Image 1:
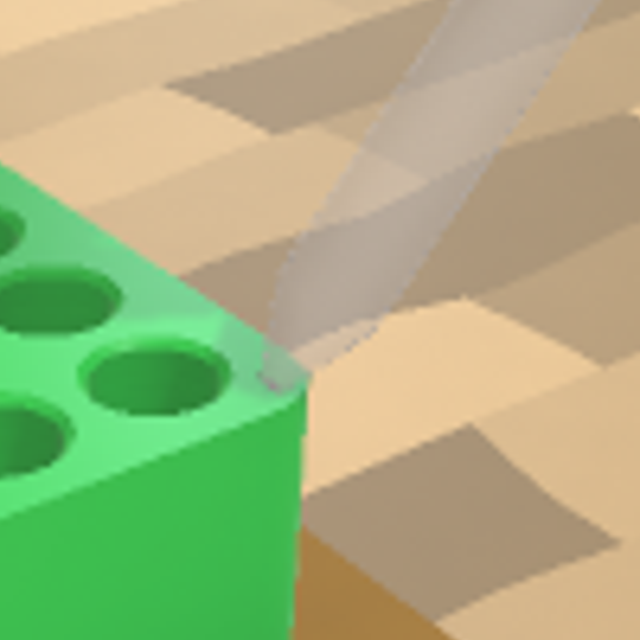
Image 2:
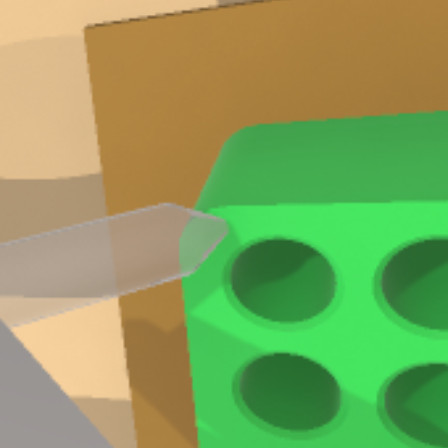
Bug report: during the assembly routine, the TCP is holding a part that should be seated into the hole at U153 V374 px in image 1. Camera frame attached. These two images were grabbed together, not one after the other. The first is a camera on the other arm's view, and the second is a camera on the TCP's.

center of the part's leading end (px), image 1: [271, 385]
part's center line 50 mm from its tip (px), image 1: [512, 22]
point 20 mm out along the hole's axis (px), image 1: [156, 230]
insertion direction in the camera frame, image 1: [0.06, 0.79, 0.61]
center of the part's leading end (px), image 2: [220, 226]
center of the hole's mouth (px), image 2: [281, 284]
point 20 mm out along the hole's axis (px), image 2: [271, 336]
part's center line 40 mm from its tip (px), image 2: [48, 274]
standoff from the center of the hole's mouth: 0.11 cm
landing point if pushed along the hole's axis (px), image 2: [221, 224]
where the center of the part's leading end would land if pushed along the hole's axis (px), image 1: [270, 393]

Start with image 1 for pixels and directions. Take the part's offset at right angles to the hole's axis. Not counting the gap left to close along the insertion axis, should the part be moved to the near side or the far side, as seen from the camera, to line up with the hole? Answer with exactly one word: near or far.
far

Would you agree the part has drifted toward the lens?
Yes

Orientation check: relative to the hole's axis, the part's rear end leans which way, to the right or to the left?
right

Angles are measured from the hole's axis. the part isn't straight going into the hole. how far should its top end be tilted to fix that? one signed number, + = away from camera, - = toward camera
-14.9°

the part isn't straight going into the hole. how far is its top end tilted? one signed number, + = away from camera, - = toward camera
+14.9°
